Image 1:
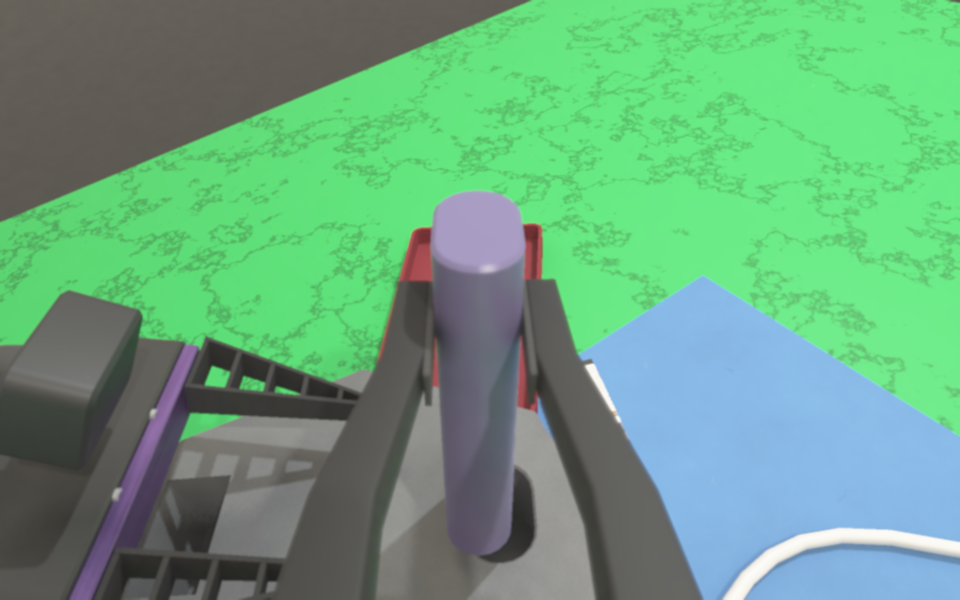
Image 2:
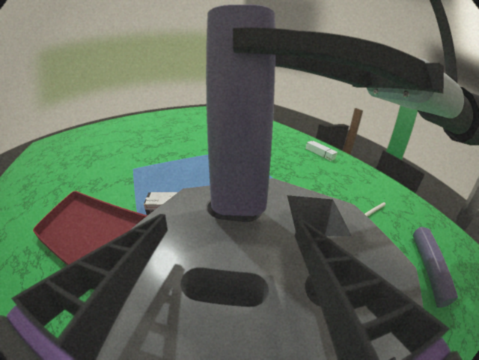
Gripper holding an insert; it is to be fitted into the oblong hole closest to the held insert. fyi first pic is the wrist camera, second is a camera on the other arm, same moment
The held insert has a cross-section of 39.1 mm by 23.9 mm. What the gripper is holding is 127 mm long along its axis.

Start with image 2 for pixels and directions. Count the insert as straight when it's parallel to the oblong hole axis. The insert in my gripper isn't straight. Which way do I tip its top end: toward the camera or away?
Toward the camera.

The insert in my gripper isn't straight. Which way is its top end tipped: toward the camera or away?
Away from the camera.

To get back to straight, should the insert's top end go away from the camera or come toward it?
Toward

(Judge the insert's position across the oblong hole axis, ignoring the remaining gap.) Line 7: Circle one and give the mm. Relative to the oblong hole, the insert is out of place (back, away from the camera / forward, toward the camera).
Forward, toward the camera, 7.5 mm

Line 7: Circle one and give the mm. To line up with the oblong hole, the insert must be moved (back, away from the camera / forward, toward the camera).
Back, away from the camera, 7.5 mm

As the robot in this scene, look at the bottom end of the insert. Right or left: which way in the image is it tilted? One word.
right

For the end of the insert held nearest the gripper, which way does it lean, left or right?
left

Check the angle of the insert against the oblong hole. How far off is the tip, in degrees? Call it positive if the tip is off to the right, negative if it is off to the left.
+5°

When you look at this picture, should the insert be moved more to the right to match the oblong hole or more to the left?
left

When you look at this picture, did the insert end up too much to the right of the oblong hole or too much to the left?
right
